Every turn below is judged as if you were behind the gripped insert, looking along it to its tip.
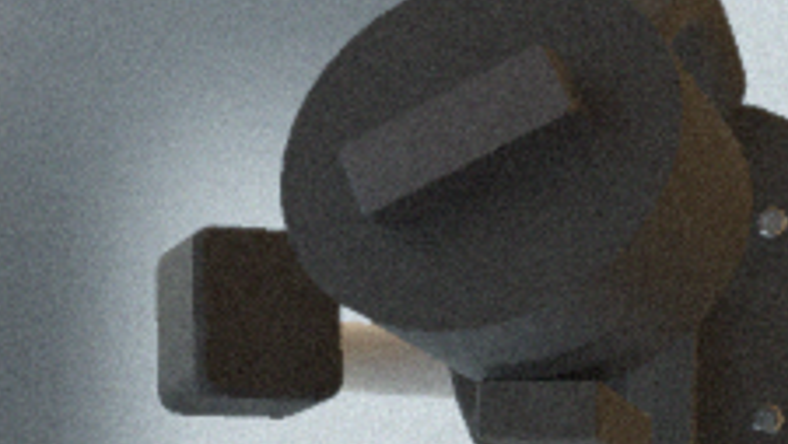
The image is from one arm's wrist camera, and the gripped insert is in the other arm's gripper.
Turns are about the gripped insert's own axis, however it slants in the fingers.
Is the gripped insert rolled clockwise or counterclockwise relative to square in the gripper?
clockwise
